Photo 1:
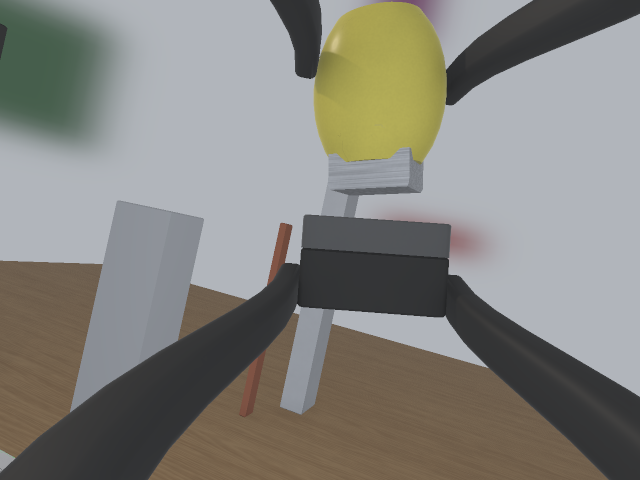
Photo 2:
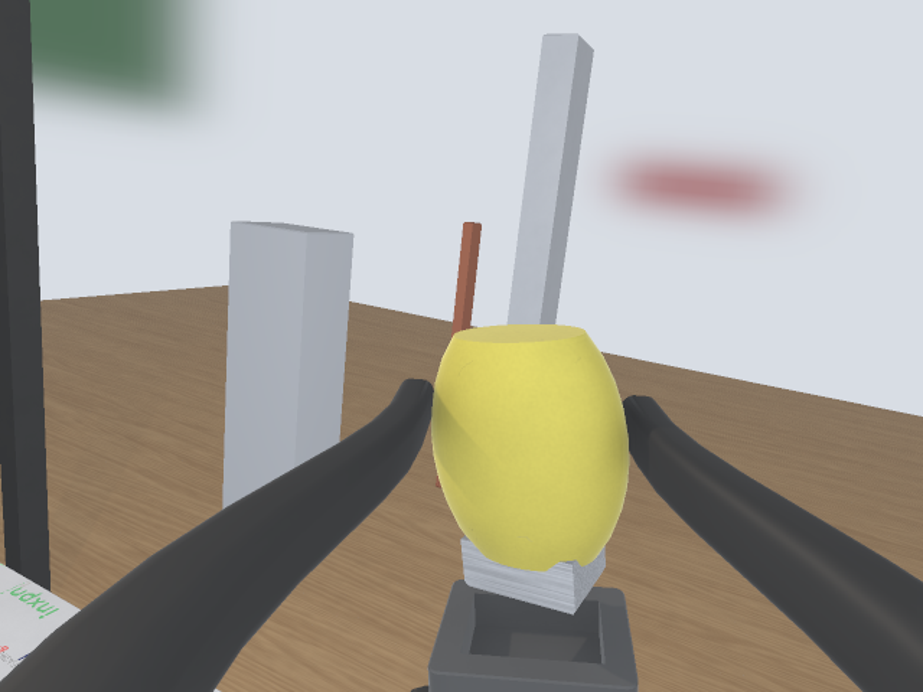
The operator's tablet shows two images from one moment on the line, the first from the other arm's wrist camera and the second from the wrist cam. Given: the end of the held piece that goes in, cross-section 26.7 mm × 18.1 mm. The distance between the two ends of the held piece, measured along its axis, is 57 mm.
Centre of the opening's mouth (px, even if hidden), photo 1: (373,222)
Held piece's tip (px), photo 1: (376,191)
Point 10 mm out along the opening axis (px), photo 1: (375,191)
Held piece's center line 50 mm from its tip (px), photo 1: (377,41)
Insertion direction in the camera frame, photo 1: [-0.07, 1.00, -0.02]
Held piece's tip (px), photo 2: (535,579)
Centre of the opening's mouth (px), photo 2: (533,625)
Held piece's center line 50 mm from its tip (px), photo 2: (519,365)
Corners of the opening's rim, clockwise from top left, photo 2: (474,593), (599,600), (605,664), (460,653)
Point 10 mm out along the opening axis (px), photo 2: (533,585)
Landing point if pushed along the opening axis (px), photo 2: (536,620)
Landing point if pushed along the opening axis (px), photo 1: (374,222)
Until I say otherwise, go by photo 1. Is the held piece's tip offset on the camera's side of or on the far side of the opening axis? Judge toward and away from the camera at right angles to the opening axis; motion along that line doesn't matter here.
Far side
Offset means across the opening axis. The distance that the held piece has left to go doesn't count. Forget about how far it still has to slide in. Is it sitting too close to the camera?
No
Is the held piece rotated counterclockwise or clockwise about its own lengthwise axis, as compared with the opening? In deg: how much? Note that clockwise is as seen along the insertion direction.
Clockwise, 23 degrees
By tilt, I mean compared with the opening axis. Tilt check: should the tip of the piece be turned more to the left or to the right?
left
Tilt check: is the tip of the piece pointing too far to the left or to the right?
right
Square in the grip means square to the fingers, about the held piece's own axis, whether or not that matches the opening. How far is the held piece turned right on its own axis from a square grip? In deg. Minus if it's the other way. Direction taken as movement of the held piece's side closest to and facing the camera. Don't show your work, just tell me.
-29
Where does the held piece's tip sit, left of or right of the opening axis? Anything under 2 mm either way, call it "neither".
neither
